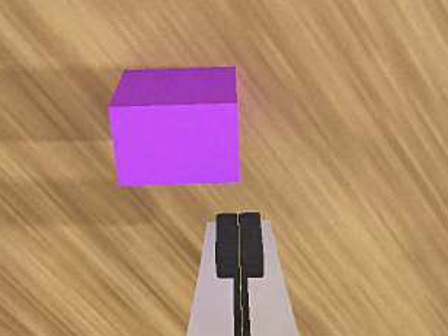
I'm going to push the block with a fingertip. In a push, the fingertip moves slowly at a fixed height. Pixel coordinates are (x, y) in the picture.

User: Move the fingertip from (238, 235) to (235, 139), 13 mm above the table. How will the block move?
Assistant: It slides, and turns counterclockwise by about 40° (seen from above).
